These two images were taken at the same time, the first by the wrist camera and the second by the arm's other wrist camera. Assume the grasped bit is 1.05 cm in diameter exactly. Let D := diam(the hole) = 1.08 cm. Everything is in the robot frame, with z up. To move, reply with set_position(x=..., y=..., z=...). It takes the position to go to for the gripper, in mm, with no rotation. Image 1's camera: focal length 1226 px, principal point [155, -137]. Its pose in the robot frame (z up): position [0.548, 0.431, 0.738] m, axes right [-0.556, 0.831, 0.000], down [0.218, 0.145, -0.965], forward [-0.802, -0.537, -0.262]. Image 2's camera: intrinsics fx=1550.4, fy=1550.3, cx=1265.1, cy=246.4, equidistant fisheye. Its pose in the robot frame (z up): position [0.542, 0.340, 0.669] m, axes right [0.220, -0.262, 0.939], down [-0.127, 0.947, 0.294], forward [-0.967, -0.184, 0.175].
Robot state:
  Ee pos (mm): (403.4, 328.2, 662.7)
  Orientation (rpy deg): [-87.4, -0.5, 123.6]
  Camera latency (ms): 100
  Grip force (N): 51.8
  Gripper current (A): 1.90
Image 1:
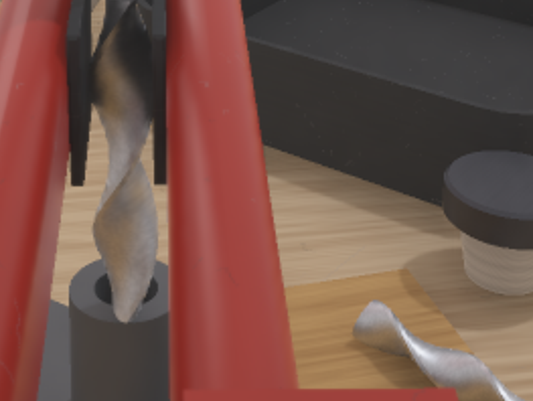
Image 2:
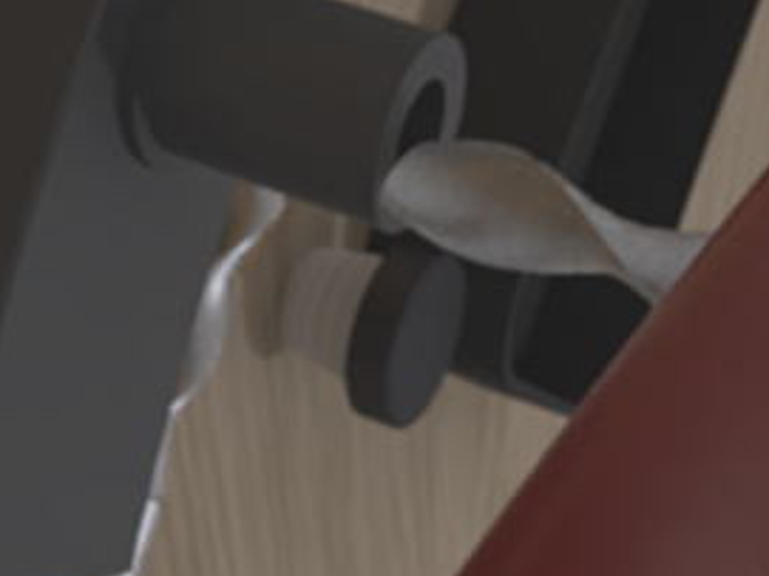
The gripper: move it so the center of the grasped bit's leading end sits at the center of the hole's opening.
set_position(x=397.6, y=323.9, z=660.3)
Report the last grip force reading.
51.8 N
